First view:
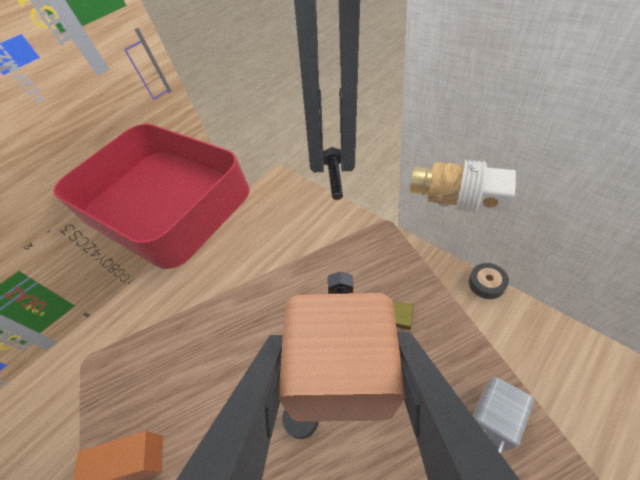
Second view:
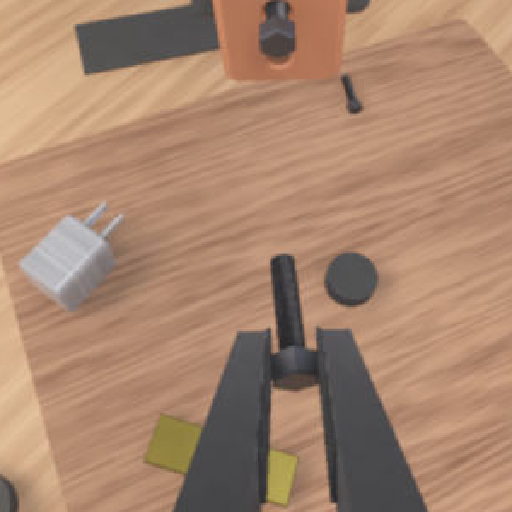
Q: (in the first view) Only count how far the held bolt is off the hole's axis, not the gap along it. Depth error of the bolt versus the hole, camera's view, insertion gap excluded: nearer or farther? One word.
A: nearer
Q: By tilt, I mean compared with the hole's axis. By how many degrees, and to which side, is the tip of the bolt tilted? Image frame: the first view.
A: 5° to the right
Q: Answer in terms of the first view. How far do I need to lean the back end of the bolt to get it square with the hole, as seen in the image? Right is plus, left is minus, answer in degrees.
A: 5°
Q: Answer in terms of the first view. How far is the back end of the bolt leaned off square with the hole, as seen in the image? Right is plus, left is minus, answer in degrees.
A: -5°
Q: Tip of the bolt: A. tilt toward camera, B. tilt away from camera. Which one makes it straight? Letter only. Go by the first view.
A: A
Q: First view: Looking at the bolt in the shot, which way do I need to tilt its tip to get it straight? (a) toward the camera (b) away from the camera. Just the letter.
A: a
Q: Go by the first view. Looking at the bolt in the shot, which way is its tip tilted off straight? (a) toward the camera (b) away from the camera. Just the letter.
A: b
